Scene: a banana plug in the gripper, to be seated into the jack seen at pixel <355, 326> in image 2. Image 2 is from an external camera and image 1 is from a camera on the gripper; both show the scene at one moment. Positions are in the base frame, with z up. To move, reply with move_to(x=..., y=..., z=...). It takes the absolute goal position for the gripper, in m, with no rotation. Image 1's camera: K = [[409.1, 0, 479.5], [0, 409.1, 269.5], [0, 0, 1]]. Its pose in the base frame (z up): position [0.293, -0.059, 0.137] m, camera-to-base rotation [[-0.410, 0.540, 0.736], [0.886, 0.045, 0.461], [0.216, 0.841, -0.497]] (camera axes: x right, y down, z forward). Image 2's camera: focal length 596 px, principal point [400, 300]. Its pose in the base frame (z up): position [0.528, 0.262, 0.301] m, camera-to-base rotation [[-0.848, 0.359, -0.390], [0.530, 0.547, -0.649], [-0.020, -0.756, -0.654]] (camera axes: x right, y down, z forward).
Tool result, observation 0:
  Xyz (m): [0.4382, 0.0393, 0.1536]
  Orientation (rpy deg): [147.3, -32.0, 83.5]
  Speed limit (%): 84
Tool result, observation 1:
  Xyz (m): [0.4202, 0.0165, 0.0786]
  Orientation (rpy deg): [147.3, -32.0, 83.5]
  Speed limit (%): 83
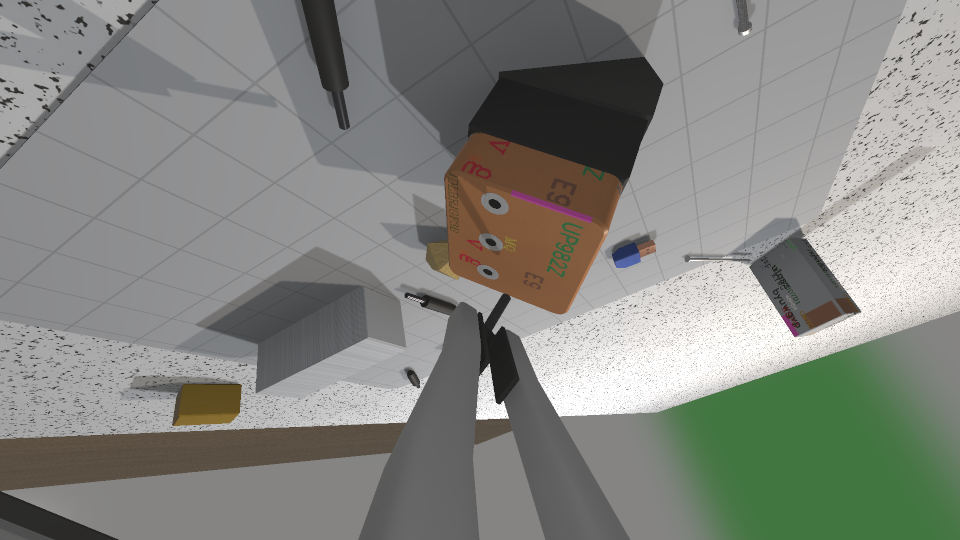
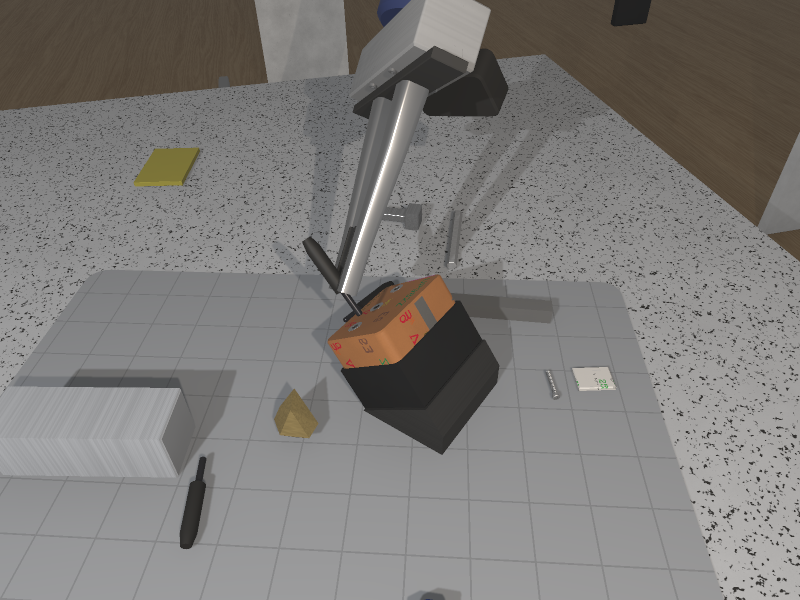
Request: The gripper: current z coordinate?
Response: 0.0786 m
